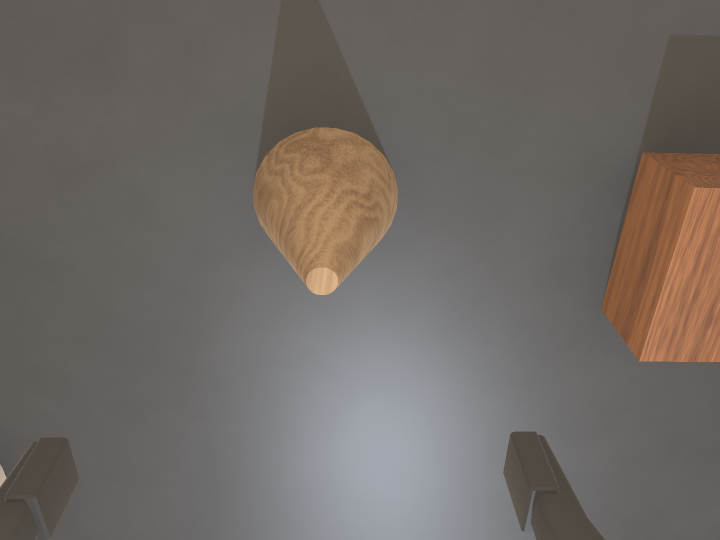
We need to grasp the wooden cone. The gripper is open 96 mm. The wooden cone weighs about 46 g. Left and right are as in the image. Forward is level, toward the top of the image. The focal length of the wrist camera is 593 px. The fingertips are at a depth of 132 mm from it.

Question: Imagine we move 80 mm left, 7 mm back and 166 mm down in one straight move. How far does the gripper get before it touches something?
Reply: About 85 mm
